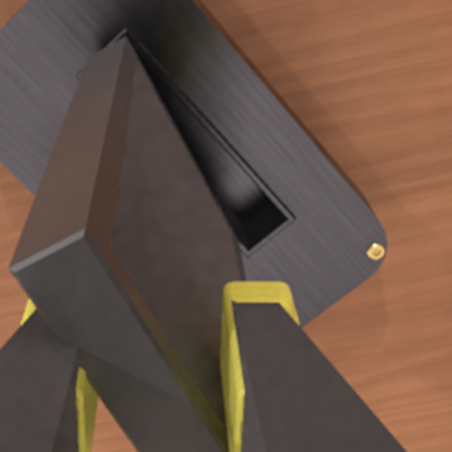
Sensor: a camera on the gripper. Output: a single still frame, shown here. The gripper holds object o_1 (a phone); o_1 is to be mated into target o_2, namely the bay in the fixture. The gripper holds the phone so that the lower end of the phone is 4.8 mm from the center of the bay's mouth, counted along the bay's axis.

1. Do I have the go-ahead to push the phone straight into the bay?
No. Twist the phone 14° counterclockwise, as seen from its rear end. Shift the phone 5.6 mm right and 1.1 mm farther from the camera. Then slide it straight in.

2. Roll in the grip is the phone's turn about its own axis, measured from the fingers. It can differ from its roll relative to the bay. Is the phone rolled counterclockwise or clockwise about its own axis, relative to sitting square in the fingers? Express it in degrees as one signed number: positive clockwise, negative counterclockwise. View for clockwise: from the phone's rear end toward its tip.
-29

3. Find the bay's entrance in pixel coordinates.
[190, 151]

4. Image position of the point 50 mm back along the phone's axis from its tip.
[168, 238]

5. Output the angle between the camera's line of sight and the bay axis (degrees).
18°

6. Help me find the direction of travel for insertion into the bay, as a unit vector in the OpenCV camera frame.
[-0.01, -0.48, 0.88]

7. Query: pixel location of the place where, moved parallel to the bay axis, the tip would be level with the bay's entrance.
[167, 148]
